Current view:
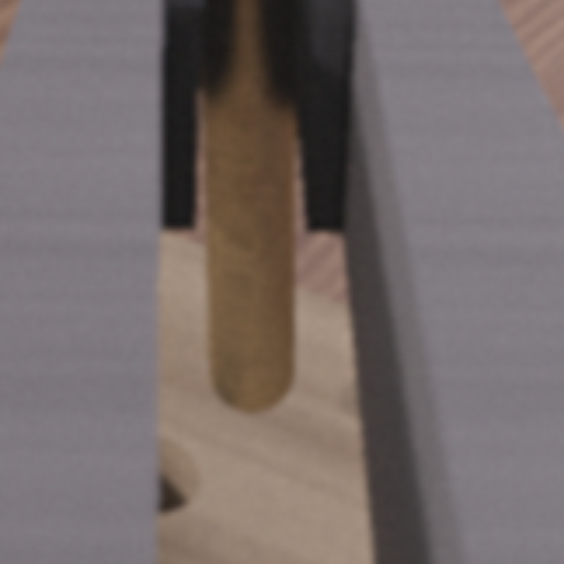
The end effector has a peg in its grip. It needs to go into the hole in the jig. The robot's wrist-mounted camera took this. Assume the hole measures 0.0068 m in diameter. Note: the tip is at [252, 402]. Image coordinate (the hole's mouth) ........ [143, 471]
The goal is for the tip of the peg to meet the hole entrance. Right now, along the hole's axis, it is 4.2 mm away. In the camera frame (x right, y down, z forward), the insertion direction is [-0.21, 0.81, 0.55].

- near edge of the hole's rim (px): [131, 511]
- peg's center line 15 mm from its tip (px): [250, 193]
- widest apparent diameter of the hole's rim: 117 px
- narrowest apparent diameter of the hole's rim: 81 px
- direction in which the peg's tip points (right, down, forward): [0.01, 0.84, 0.54]
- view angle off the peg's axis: 49.6 degrees
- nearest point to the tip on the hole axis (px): [157, 418]
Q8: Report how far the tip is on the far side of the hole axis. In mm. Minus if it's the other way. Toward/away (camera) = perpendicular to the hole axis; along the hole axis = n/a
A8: 4
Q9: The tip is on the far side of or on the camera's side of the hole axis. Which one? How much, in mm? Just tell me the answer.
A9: 4 mm to the far side
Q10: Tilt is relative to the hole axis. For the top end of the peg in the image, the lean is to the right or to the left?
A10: left
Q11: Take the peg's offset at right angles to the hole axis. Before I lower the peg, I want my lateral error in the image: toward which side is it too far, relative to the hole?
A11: The right.
